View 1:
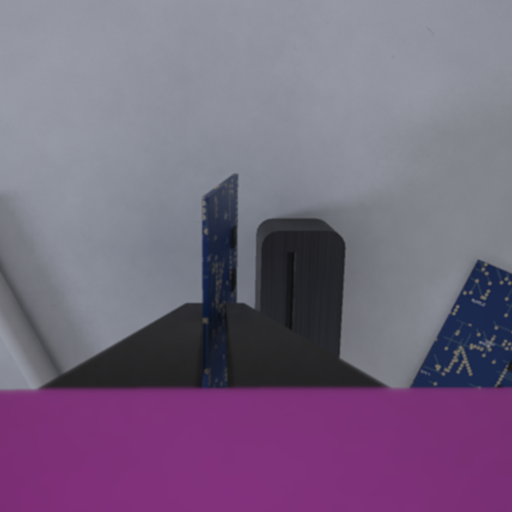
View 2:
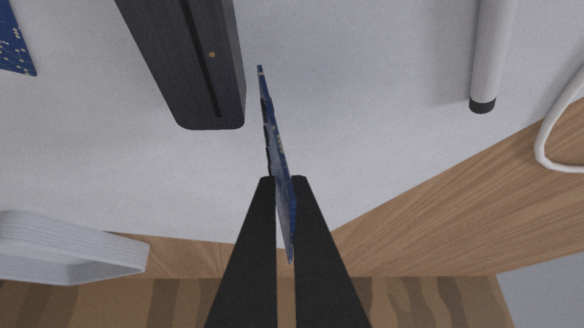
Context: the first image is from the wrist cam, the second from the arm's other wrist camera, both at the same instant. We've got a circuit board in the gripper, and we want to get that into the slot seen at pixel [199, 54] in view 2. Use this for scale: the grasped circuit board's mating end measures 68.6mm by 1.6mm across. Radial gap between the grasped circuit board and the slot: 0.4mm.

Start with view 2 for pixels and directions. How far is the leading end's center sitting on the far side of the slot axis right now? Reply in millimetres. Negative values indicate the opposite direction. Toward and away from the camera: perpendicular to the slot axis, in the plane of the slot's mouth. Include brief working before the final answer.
View 2: leading end at (265, 129), slot at (199, 54)
View 1: leading end at (235, 271), slot at (288, 341)
Let g be the gap along the axis, d the offset away from view 2's camera, and s the offset to the right in view 2
s ≈ 27.0 mm
In view 2 it looks 22.0 mm out along the axis: 0.65 g + 0.74 d - 0.14 s = 22.0
In view 1 it looks -27.0 mm out along the axis: 0.47 g - 0.76 d - 0.45 s = -27.0
Solving: g = 10.2 mm, d = 25.9 mm
Answer: 25.9

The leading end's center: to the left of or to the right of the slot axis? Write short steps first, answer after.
Leading end at (265, 129), slot at (199, 54)
Gap along the axis ≈ 9.8 mm
Pushed straight in, it lands at (265, 111)
Its miss has a component of 69.9 px to the right
Scale that way ≈ 2.59 px/mm
Offset = 69.9 / 2.59 = 27.0 mm
Answer: right

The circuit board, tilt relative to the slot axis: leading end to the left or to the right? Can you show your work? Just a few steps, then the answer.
Leading end at (265, 129)
30 mm back along its center line: (280, 191)
If it were straight, that would be at (264, 193)
The difference has a component of 14.7 px to the right
At about 2.66 px/mm, that's 14.7 / 2.66 = 5.5 mm
Its back end leans asin(5.5 / 30) = 11° that way, so its leading end points to the left
Answer: left
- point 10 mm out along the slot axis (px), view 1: (293, 354)
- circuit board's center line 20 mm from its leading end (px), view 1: (225, 292)
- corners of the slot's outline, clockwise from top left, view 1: (288, 254), (294, 254), (289, 421), (283, 421)
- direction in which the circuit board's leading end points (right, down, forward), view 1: [0.18, -0.17, 0.97]
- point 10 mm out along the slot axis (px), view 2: (195, 74)
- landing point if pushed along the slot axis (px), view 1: (233, 263)

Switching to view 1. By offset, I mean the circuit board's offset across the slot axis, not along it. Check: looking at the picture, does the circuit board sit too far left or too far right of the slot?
Too far left

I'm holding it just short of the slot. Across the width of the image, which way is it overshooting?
To the left.

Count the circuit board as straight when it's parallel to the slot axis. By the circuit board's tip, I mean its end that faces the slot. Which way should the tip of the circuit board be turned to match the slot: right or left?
Left

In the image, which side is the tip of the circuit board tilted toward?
Right
